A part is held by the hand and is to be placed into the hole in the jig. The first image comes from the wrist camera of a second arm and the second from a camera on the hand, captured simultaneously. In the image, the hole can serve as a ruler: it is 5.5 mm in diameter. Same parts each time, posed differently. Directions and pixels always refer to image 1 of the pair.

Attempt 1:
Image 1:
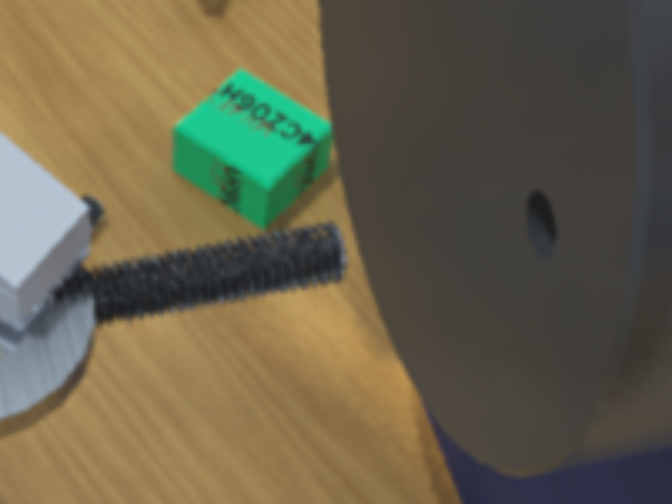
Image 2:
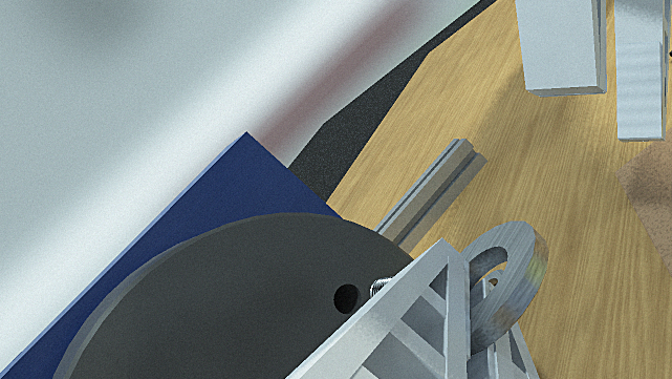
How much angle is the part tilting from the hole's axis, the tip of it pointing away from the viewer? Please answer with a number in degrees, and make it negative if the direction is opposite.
0
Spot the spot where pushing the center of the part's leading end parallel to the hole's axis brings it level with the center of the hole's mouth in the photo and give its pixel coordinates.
(544, 213)

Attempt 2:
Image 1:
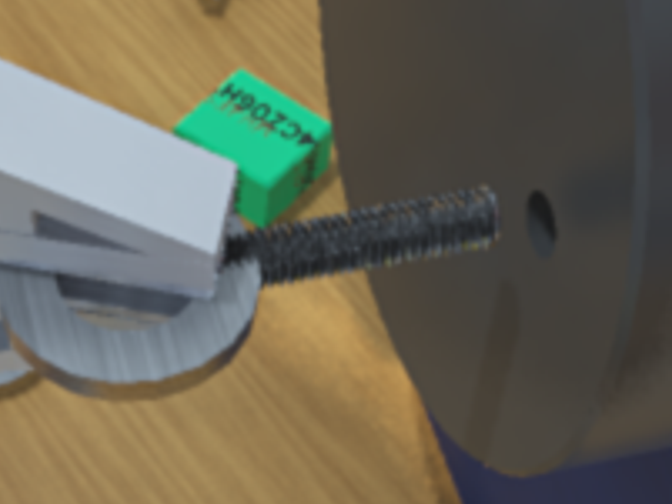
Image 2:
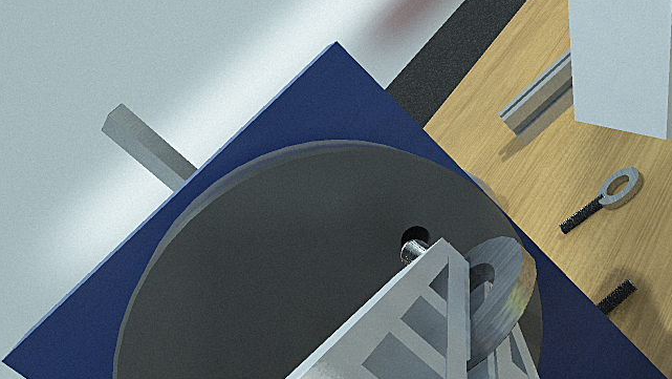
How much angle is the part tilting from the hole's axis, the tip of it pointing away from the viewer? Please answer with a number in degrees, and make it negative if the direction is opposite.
0
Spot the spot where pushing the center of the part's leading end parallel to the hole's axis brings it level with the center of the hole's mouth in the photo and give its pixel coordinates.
(533, 208)
